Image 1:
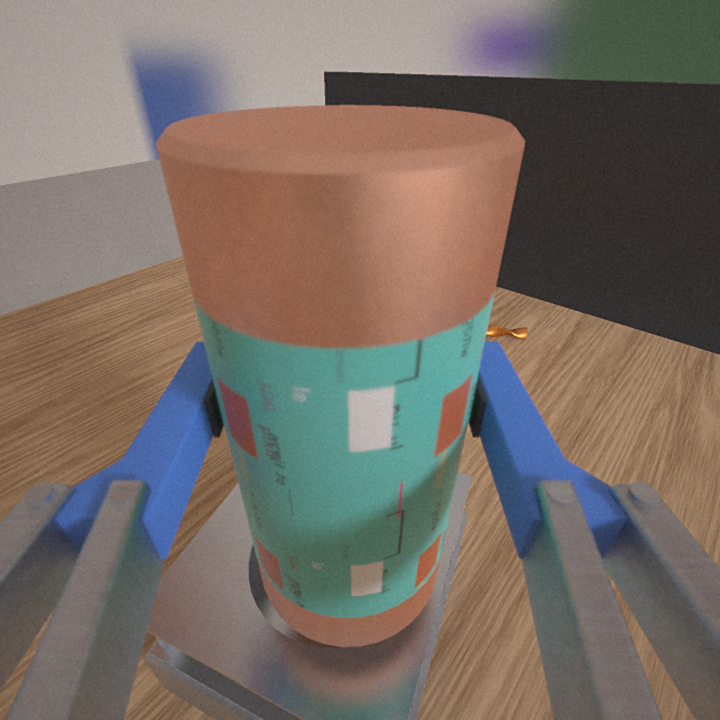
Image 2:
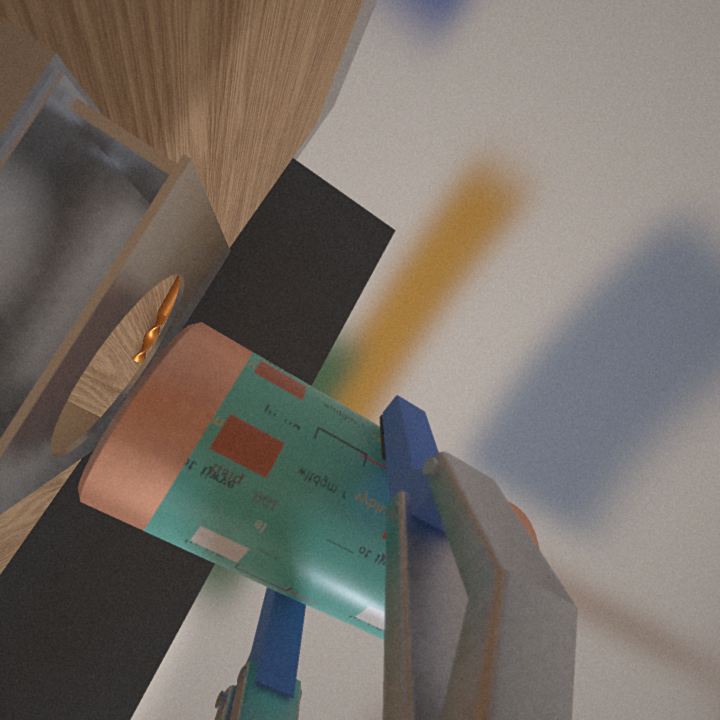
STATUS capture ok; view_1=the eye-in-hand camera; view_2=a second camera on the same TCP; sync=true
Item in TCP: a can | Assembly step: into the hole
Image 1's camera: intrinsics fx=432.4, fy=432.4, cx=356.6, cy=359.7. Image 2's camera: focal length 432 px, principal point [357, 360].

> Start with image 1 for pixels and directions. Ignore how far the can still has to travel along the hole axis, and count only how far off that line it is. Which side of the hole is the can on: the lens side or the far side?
the lens side

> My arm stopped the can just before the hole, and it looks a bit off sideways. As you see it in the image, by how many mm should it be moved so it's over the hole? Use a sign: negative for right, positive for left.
+6.0 mm
